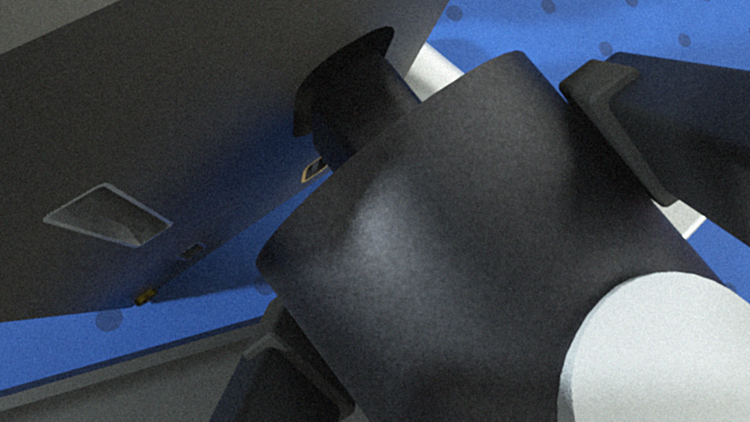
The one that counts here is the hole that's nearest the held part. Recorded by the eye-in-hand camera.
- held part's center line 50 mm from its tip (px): (527, 333)
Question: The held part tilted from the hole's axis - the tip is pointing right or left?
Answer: left
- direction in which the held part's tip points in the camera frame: [-0.62, -0.78, 0.11]
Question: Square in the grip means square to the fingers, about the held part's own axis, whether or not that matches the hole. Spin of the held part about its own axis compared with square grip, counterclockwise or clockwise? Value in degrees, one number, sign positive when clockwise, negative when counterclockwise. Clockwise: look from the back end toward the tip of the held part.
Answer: 30
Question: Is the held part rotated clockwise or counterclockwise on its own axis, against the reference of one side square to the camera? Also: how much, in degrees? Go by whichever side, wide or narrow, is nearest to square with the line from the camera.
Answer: clockwise, 17°
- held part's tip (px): (344, 104)
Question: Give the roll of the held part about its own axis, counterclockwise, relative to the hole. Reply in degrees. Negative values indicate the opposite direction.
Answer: 2
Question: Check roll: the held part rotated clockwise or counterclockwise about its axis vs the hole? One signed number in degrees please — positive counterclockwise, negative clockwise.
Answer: 2
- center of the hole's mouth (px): (339, 88)
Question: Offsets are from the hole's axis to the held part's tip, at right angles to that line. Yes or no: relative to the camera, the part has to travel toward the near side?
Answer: Yes
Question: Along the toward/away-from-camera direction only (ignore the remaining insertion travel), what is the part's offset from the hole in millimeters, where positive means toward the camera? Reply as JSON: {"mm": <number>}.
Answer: {"mm": -3.3}
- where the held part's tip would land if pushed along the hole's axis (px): (338, 96)
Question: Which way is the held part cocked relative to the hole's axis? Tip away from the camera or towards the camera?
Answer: away
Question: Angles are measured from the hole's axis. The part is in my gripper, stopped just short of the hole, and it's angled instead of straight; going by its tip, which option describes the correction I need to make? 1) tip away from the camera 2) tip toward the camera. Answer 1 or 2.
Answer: 2
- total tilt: 5°
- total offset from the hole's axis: 3.4 mm
